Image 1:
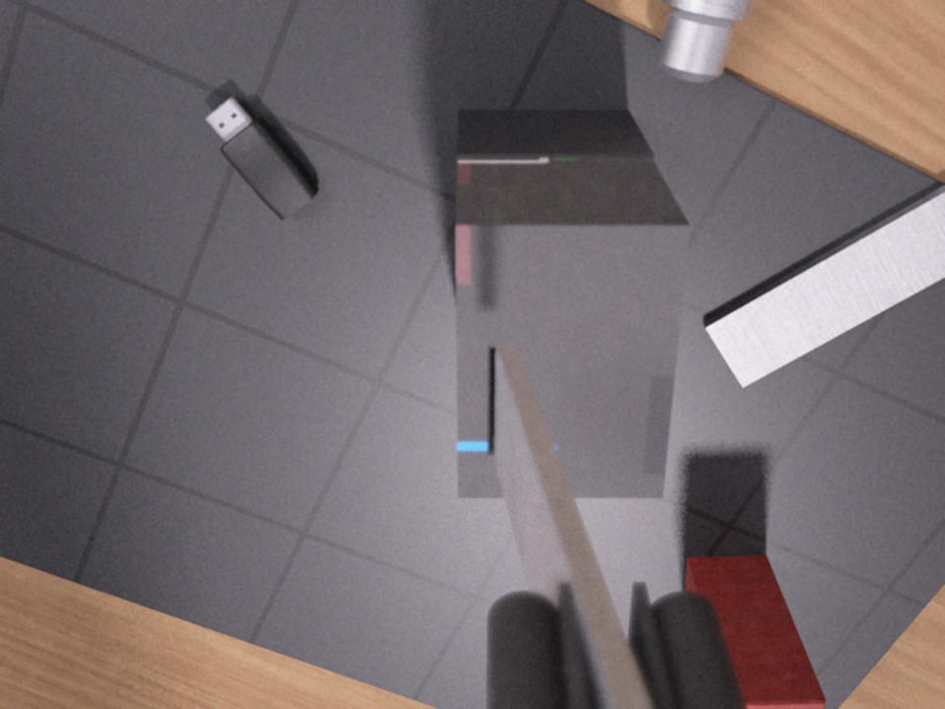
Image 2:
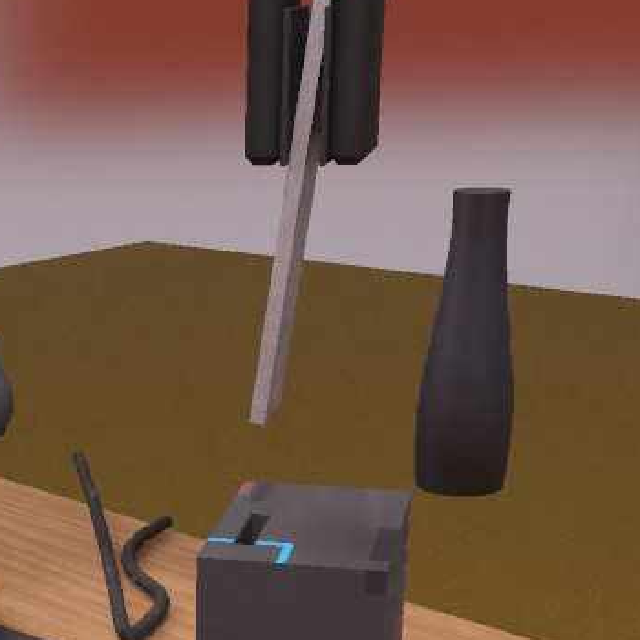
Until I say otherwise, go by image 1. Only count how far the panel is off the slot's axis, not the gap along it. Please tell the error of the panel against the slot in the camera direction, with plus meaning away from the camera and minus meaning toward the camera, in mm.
-11.9 mm
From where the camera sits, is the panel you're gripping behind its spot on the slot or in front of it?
In front
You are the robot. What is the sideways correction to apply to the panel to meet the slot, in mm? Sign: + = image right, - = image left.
-0.7 mm
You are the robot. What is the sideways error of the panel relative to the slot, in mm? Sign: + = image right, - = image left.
+0.7 mm
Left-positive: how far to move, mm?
0.7 mm
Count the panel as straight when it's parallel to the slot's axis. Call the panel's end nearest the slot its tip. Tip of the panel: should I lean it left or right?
Right.
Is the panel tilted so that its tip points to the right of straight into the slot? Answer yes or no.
no
